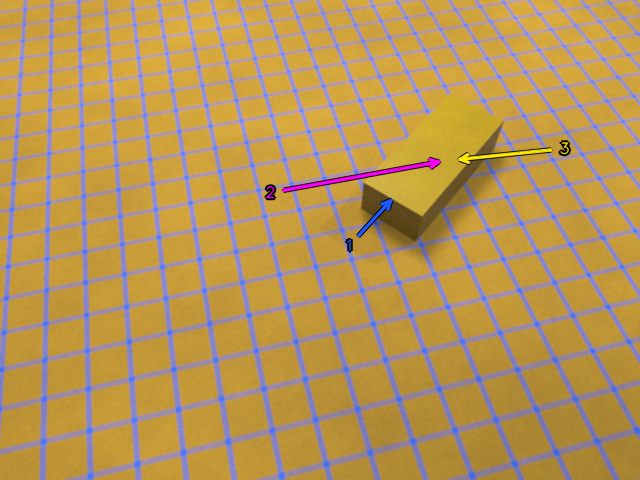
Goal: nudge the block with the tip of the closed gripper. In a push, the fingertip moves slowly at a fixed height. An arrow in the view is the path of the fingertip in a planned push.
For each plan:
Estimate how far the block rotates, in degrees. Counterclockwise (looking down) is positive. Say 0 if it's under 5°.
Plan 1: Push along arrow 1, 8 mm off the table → 0
